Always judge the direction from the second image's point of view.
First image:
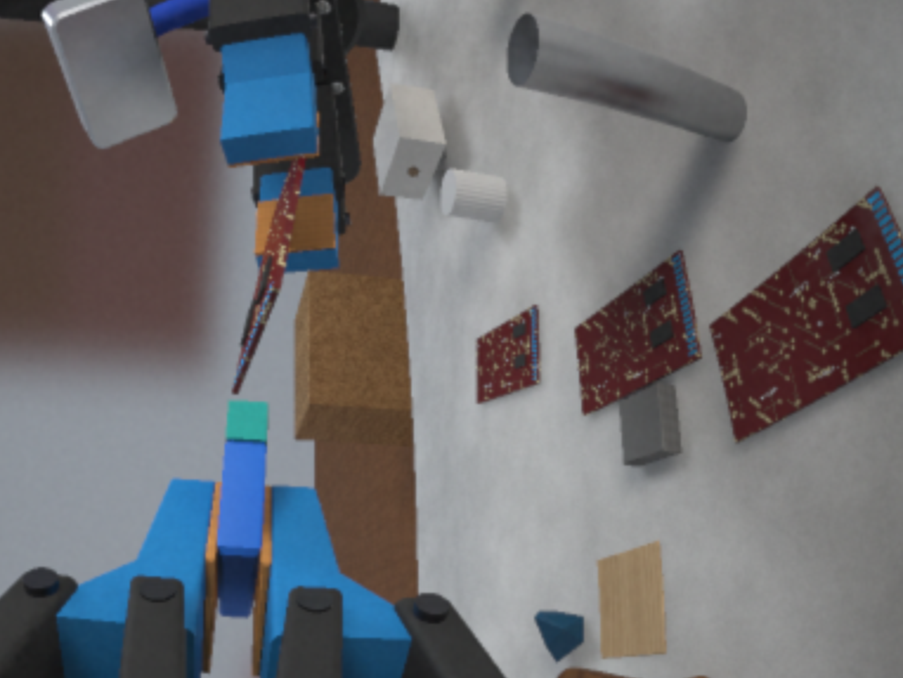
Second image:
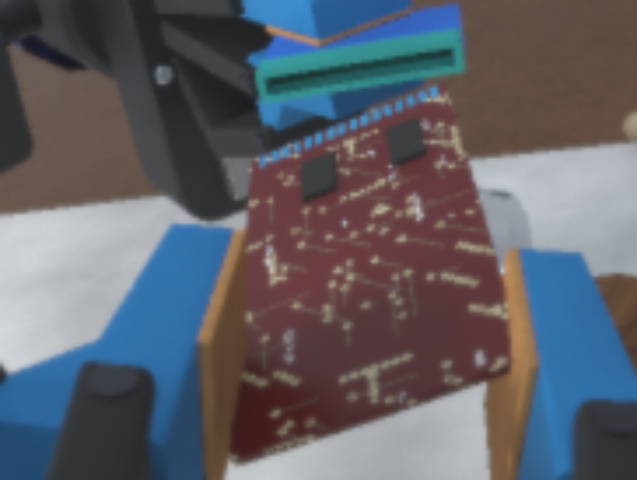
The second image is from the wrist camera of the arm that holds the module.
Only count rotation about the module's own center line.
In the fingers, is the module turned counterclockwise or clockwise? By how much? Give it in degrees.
counterclockwise, 26.1°
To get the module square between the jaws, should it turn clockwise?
yes
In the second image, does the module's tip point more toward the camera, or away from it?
away
